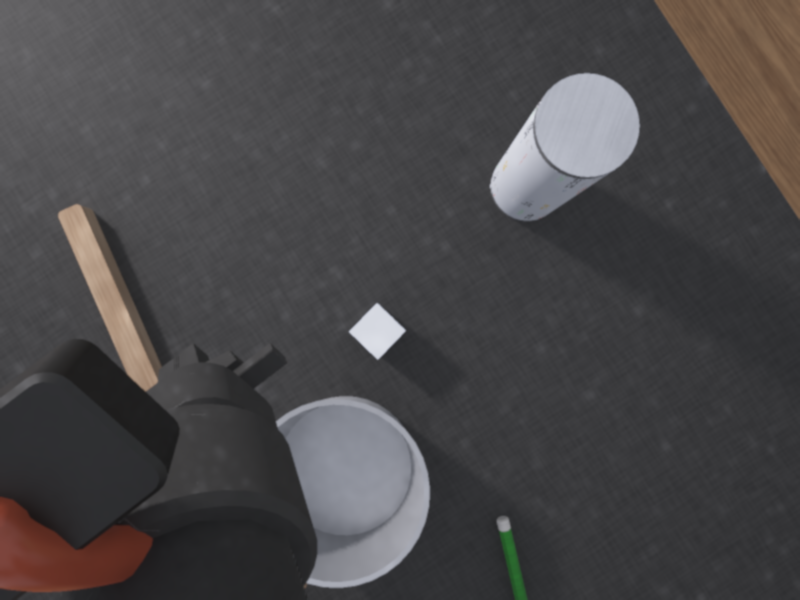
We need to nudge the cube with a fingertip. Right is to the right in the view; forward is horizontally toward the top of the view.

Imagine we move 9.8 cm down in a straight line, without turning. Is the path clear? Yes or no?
Yes
